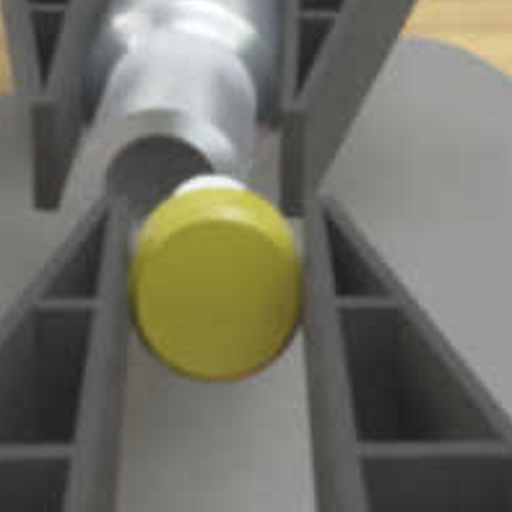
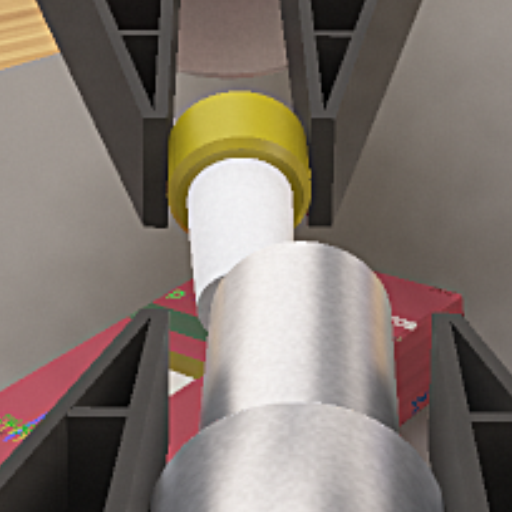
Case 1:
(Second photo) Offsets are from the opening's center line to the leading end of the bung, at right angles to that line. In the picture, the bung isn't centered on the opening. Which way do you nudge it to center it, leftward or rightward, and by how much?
Rightward, 6.1 mm
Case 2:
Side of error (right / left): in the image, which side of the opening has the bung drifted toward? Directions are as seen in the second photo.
Left
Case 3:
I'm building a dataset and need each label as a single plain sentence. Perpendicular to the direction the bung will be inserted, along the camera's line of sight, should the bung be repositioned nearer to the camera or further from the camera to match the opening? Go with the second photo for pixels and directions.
It should be repositioned nearer to the camera.
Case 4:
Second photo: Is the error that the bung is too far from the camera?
Yes
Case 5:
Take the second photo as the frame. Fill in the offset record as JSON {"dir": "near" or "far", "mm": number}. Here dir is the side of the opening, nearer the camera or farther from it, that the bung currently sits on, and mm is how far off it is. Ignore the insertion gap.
{"dir": "far", "mm": 2.0}
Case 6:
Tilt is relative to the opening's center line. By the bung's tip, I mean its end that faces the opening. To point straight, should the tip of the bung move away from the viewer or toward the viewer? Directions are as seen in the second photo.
toward
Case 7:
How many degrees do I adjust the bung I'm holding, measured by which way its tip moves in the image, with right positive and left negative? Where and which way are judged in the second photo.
-4.5°
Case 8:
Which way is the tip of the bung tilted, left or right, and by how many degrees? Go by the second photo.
Right, 4.5 degrees
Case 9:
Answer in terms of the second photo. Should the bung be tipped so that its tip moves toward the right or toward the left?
Its tip should move toward the left.
